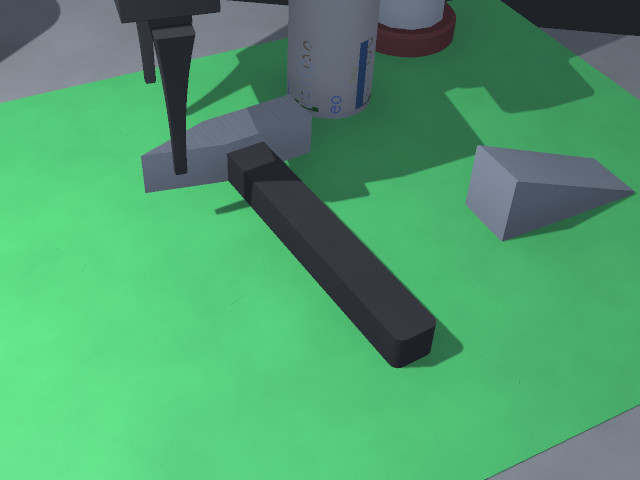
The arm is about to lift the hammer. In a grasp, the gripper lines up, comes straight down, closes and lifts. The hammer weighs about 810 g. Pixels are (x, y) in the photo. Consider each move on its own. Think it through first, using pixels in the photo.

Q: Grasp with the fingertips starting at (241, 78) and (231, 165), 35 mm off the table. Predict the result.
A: Way in: clear.
Between the pads: nothing. They close 4 mm short of it.
Answer: The fingers miss it, and close on air.

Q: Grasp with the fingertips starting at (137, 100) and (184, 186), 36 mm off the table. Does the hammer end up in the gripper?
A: Way in: clear.
Between the pads: nothing. They close 5 mm short of it.
Answer: No.
